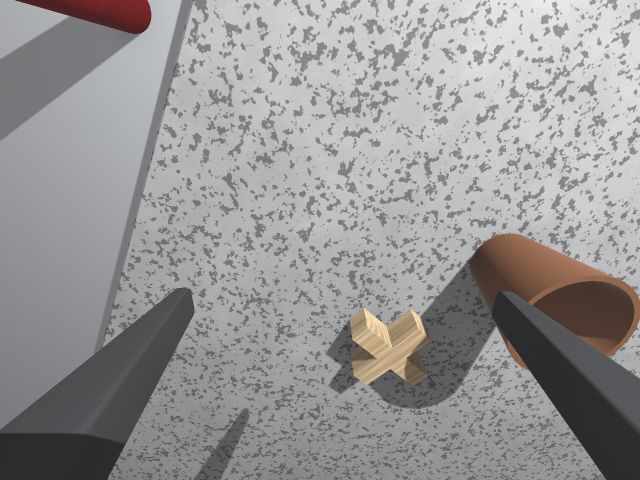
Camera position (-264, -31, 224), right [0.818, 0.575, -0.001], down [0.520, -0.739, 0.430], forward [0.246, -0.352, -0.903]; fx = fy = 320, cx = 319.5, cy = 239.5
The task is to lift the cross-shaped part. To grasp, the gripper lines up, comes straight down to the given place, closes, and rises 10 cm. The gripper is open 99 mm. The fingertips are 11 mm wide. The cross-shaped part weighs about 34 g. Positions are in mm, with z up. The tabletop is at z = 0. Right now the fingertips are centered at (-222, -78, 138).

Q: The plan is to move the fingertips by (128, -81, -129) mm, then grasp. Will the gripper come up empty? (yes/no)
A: no

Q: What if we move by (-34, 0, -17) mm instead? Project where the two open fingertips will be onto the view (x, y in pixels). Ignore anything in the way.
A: (121, 224) and (404, 227)

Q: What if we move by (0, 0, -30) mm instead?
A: (218, 256) and (459, 259)

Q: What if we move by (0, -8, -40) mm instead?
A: (216, 259) and (437, 261)

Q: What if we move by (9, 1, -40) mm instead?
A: (243, 254) and (465, 257)
